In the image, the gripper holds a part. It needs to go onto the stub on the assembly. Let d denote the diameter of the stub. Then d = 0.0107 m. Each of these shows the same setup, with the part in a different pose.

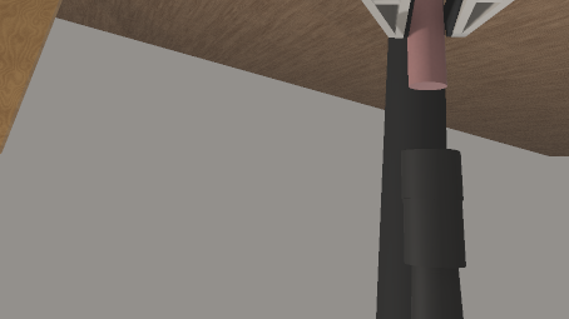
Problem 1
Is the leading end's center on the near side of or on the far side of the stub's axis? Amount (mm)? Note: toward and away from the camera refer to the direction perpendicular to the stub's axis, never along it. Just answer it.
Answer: 0.0 mm
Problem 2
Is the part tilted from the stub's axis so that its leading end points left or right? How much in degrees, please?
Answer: 0°
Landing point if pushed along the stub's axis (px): (427,86)

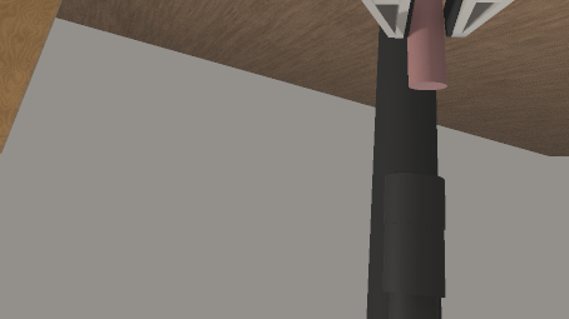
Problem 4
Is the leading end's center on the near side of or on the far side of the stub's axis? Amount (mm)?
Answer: 1.1 mm to the far side
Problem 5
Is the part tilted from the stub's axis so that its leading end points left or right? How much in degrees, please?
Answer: 2° right
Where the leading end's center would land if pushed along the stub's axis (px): (412,87)

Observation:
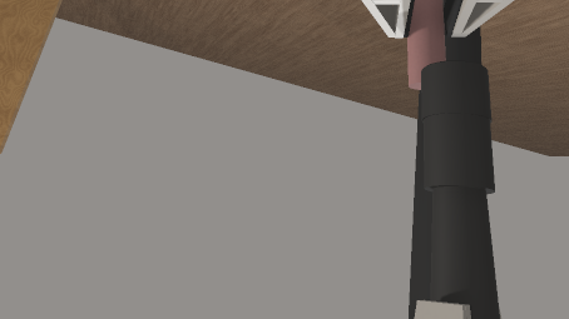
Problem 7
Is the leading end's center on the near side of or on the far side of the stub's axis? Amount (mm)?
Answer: 20.2 mm to the near side
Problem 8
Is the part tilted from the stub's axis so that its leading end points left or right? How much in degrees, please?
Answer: 1° right
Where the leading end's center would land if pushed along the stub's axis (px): (453,67)

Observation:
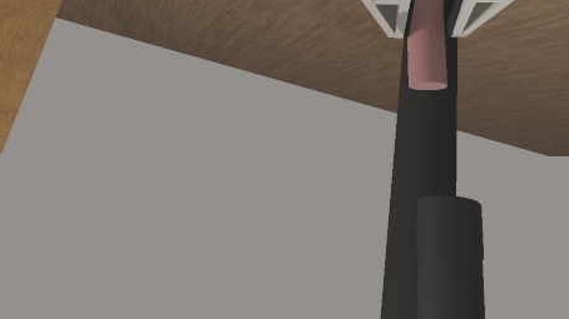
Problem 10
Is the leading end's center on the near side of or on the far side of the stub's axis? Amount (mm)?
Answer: 3.3 mm to the near side
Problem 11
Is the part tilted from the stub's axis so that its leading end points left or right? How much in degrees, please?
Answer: 2° right
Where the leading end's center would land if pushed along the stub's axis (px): (442,83)
